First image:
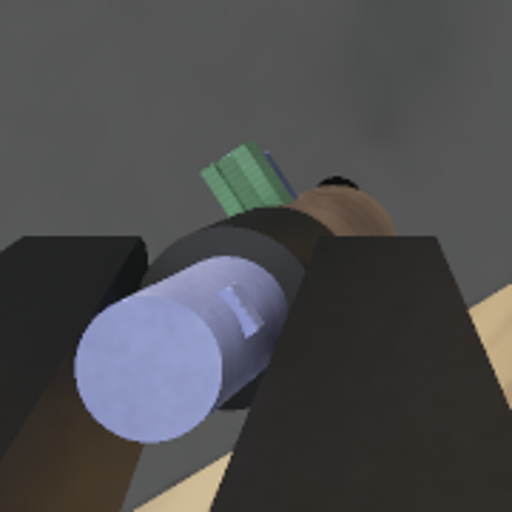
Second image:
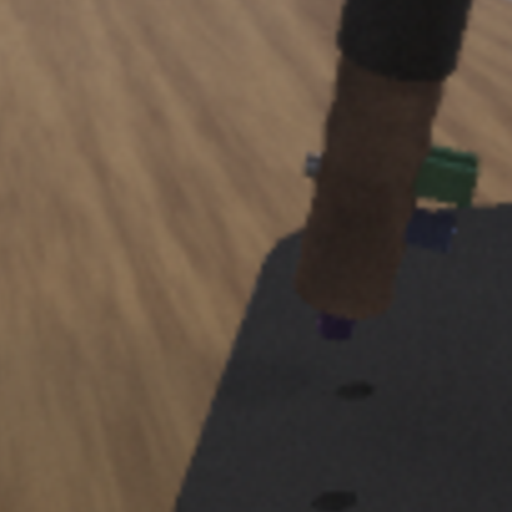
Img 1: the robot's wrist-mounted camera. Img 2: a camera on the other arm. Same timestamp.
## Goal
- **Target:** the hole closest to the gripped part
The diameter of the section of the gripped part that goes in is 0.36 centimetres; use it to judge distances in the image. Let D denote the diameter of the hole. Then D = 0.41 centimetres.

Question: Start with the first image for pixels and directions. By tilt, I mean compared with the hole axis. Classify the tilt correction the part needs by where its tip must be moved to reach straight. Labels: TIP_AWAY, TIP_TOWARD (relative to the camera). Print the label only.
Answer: TIP_TOWARD
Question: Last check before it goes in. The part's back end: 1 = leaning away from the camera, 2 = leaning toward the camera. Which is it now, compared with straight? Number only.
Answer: 2
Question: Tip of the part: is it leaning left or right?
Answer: Right.
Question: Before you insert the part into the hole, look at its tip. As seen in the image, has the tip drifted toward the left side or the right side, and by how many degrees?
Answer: The right side, 7.2 degrees
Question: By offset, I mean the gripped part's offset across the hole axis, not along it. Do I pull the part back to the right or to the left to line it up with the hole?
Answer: left
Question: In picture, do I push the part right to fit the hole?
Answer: No
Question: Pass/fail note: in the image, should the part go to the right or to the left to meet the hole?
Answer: To the left
